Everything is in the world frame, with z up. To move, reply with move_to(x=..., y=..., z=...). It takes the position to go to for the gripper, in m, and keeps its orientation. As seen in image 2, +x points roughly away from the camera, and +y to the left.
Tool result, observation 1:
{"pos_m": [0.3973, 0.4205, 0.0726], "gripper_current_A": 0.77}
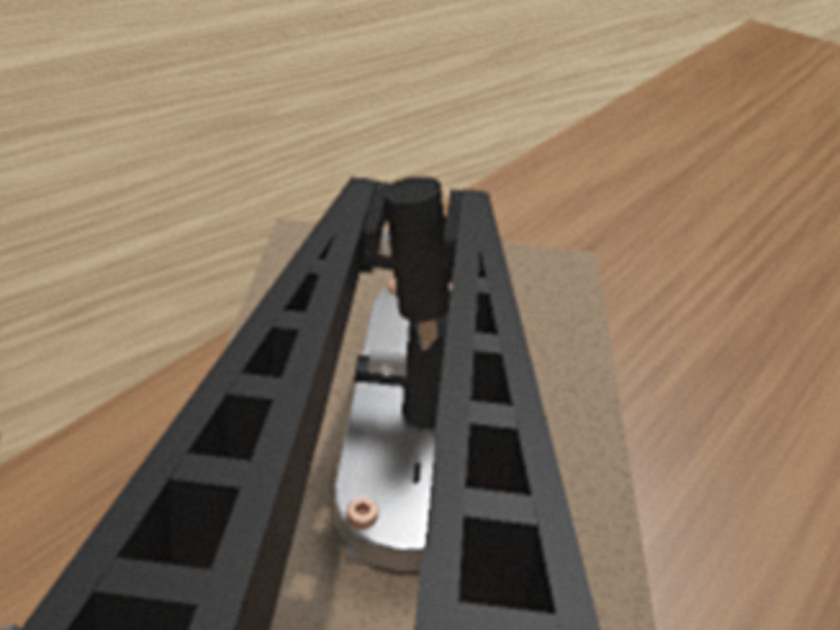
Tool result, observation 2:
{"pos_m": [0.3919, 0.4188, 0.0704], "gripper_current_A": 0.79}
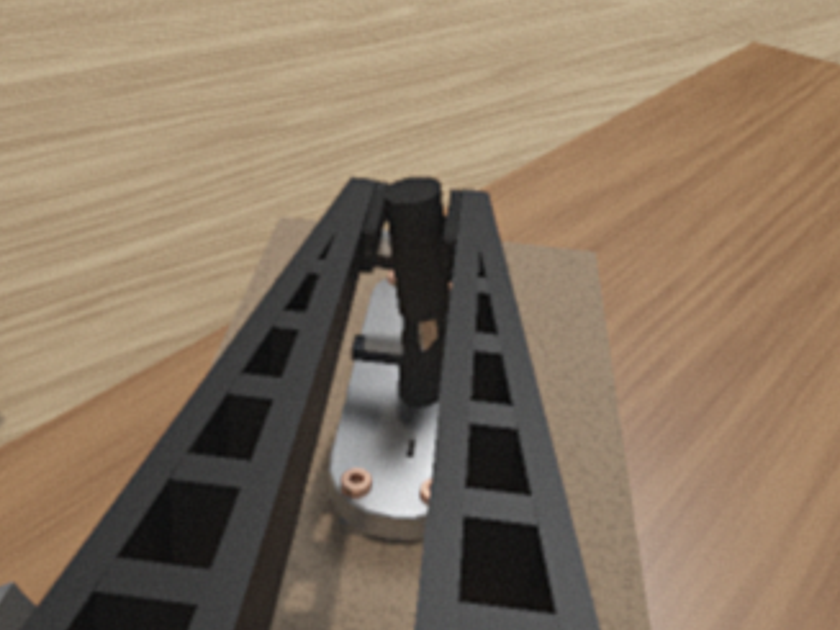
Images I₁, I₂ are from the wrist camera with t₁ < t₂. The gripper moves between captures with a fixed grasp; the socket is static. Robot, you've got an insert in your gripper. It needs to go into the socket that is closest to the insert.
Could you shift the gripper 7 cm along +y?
move_to(x=0.3919, y=0.4888, z=0.0704)

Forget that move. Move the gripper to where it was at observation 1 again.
move_to(x=0.3973, y=0.4205, z=0.0726)

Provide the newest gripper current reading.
0.79 A

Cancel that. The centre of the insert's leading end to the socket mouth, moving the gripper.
move_to(x=0.3964, y=0.4203, z=0.0452)
